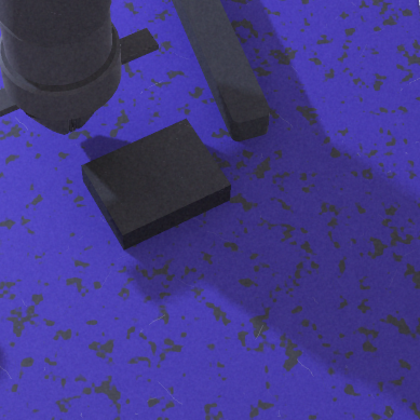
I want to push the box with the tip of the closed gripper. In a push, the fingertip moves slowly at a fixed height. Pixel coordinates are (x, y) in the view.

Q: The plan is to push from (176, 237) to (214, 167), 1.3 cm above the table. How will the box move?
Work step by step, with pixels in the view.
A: In the view, it goes mostly up.
The center of mass is at (155, 182).
The push's line passes right of the center of mass.
Pushing up, right of the center of mass, turns it counterclockwise.
Answer: It slides, and turns counterclockwise by about 25° (seen from above).
